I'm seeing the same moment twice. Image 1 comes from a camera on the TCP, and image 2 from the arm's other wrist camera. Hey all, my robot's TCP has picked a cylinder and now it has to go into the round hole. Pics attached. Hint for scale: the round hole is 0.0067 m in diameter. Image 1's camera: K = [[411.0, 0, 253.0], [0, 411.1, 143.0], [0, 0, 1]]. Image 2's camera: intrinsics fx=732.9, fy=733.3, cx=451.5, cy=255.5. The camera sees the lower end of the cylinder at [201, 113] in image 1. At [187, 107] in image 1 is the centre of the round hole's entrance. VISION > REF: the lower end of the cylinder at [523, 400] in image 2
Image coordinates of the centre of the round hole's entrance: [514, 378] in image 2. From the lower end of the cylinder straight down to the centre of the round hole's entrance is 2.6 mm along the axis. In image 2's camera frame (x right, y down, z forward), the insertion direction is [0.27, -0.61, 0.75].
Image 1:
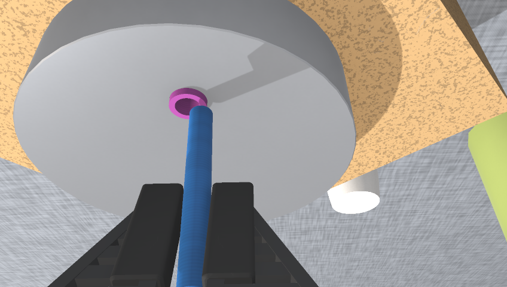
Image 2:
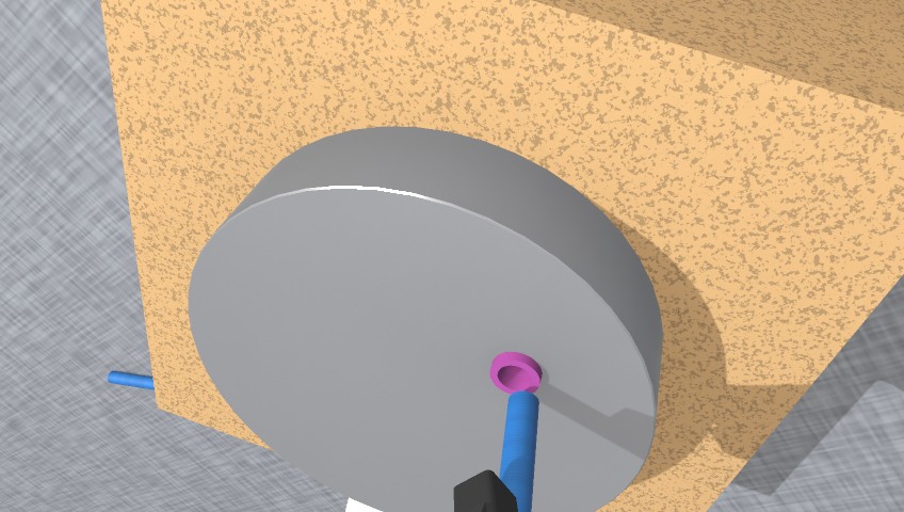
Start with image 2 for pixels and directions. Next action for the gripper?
Tilt the cylinder's tail end 7.0° left and 3.1° to the far side, pivoting on its leading end. Shift the cylinder 3 mm left and 2 mm to the near side. Then push it straight in.
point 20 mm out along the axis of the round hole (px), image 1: [180, 172]
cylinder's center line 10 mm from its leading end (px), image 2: [519, 442]
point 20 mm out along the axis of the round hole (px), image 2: [489, 464]
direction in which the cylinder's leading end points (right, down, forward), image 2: [0.15, -0.59, 0.79]
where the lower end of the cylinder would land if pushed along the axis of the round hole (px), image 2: [526, 390]
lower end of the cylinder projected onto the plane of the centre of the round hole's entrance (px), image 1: [201, 105]

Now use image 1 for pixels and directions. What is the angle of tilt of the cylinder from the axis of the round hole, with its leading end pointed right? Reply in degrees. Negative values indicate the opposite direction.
-1.1
